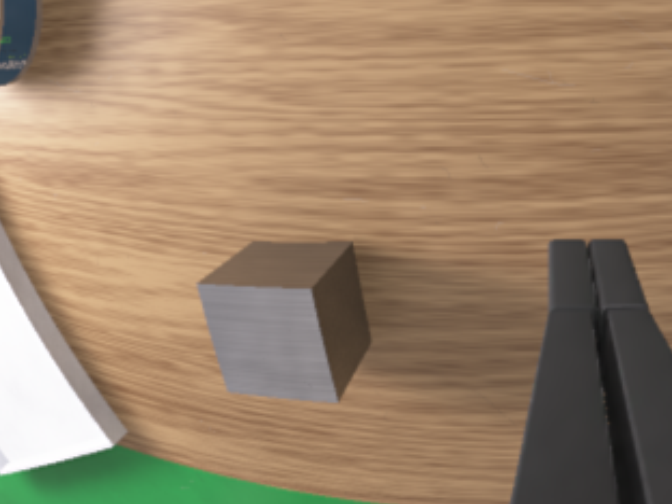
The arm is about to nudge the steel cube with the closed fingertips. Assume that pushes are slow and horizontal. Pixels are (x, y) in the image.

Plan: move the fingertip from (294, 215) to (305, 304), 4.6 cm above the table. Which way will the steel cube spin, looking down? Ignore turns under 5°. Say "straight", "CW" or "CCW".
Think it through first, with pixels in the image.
In the image, it goes mostly down.
The center of mass is at (289, 317). Projected to the push's height, it's at (271, 338).
The push's line passes right of the center of mass.
Pushing down, right of the center of mass, turns it clockwise.
Answer: CW
